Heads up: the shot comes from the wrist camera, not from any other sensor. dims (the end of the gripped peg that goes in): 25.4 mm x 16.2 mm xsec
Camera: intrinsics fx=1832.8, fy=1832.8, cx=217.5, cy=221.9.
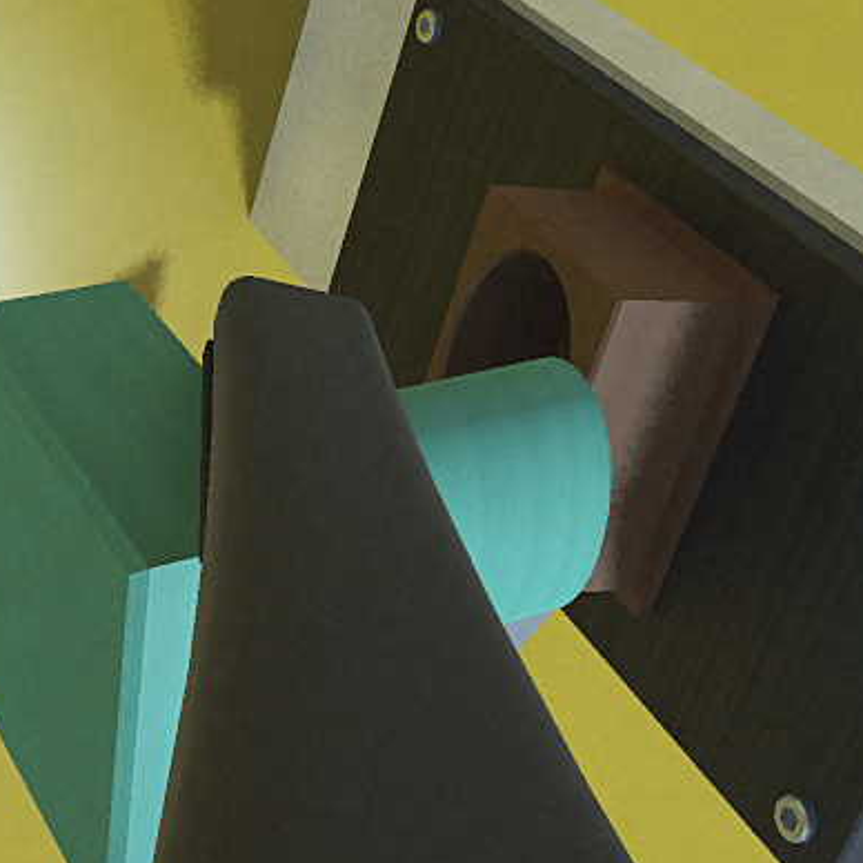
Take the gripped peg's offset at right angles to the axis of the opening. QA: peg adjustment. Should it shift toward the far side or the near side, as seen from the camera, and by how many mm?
Far side, 15.0 mm
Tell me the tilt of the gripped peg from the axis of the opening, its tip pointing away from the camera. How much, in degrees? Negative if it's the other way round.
-2
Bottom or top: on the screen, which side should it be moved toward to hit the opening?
top
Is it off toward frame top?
No
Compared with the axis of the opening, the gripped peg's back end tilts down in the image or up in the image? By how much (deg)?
down, 11 degrees
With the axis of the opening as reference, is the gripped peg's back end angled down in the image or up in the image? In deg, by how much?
down, 11 degrees
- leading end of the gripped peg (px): (559, 482)
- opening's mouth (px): (498, 386)
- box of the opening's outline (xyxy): [435, 252, 567, 518]
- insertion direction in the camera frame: [0.89, 0.04, 0.45]
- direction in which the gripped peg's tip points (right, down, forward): [0.89, -0.14, 0.43]
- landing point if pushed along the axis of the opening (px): (598, 481)
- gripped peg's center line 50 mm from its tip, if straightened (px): (39, 495)
